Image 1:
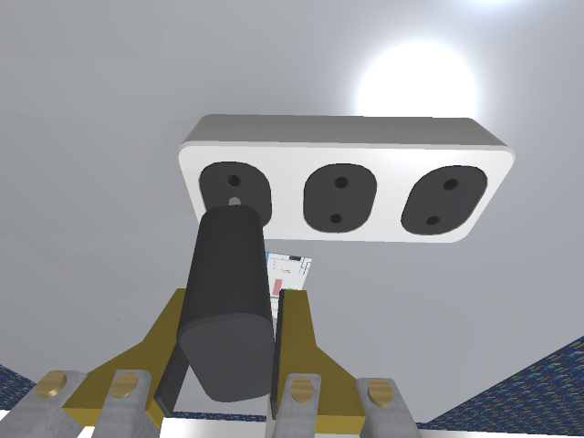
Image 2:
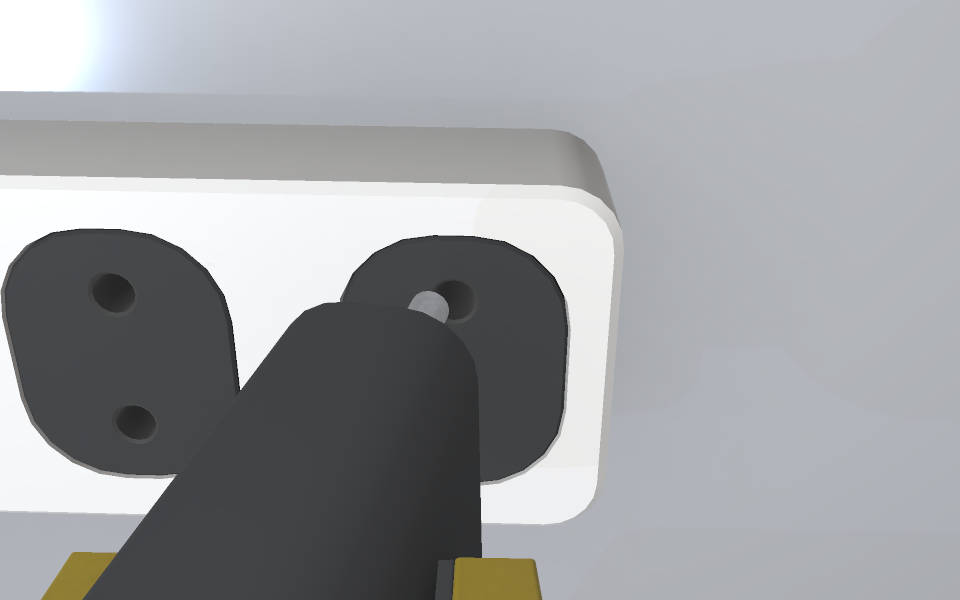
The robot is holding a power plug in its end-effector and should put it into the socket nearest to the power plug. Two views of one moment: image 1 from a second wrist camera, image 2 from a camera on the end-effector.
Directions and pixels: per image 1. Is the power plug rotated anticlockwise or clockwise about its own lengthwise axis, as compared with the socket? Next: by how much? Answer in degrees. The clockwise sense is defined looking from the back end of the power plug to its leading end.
anticlockwise, 1°

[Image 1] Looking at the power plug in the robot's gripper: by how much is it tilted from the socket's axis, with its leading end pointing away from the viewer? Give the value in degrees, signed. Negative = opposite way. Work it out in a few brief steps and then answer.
If it were straight, the power plug would be seen about 44° from end-on
It's seen about 37° from end-on
Its back end leans 44 - 37 = 7° toward the viewer, so its leading end points away from the viewer
So: +7

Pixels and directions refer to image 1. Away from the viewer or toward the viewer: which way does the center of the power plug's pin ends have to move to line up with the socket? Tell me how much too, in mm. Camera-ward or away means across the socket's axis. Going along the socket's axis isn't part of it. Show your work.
Image 1: leading end at [238, 221], socket at [236, 200]
Image 2: leading end at [434, 375], socket at [453, 369]
Let g be the gap along the axis, d the offset away from image 1's camera, and s the offset to the right in image 1
s ≈ 3.0 mm
In image 1 it looks 7.8 mm out along the axis: 0.64 g + 0.77 d - 0.02 s = 7.8
In image 2 it looks 1.1 mm out along the axis: 0.49 g - 0.85 d - 0.21 s = 1.1
Solving: g = 8.7 mm, d = 3.0 mm
So: toward, 3.0 mm

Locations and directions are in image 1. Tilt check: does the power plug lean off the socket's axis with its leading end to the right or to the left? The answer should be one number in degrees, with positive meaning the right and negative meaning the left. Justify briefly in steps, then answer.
Leading end at [238, 221]
50 mm back along its center line: [236, 340]
If it were straight, that would be at [203, 349]
The difference has a component of 27.8 px to the right
At about 3.94 px/mm, that's 27.8 / 3.94 = 7.1 mm
Its back end leans asin(7.1 / 50) = 8° that way, so its leading end points to the left
So: -8
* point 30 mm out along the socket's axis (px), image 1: [219, 255]
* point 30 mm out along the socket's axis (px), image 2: [437, 516]
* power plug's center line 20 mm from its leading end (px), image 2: [384, 486]
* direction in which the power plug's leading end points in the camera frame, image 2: [0.21, -0.49, 0.85]
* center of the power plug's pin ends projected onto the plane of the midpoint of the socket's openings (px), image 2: [439, 341]
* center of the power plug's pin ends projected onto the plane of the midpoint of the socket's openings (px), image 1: [242, 207]

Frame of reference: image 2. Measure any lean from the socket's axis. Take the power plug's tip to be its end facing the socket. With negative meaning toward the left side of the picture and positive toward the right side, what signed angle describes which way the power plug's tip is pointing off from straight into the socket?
+10°

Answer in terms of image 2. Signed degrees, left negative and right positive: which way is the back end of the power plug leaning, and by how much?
-10°
